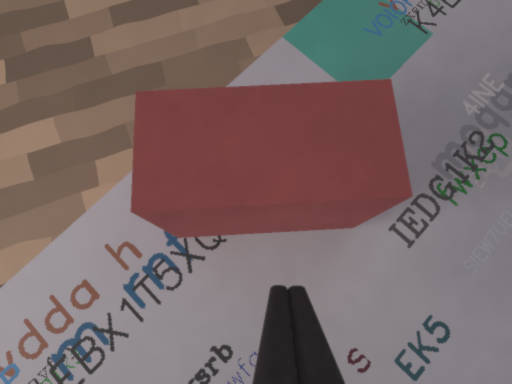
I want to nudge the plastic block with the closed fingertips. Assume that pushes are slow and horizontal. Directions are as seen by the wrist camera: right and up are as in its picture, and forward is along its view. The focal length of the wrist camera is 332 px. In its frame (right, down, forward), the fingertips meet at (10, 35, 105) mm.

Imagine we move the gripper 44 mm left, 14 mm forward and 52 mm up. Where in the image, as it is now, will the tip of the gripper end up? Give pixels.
(160, 143)

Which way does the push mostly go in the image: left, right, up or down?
up

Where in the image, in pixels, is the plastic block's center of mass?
(265, 172)

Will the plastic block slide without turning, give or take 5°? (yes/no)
no

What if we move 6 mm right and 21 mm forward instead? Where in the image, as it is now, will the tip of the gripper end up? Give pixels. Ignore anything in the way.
(297, 284)

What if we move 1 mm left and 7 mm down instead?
(284, 325)
